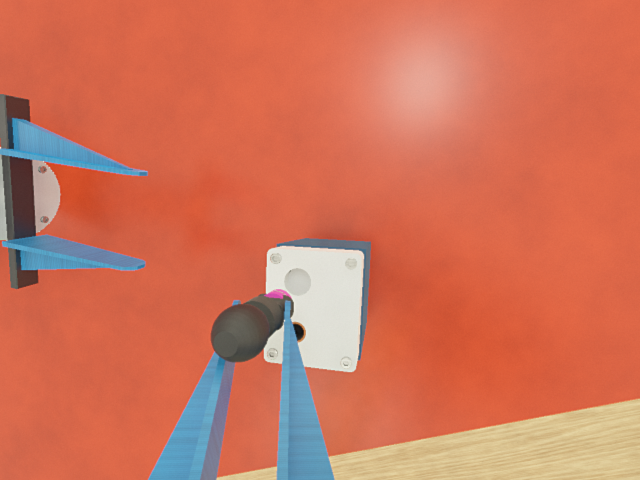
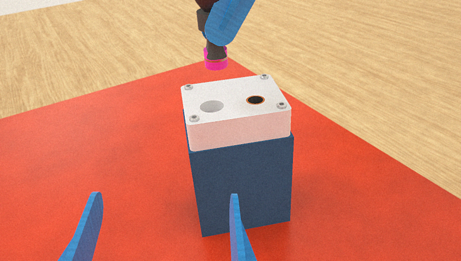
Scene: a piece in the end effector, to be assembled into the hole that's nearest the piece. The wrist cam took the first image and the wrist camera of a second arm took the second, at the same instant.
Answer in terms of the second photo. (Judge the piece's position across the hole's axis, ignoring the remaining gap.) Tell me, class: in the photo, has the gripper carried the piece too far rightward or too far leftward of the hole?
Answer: It has carried it too far rightward.
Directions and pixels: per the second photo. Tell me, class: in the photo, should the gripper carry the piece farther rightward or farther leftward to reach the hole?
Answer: It should carry it farther leftward.
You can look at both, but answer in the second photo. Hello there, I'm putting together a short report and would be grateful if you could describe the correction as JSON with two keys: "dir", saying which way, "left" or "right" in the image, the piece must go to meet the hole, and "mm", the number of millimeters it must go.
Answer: {"dir": "left", "mm": 5.4}
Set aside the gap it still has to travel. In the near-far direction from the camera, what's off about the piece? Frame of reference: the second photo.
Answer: It's too near the camera.
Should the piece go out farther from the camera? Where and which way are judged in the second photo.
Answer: Yes
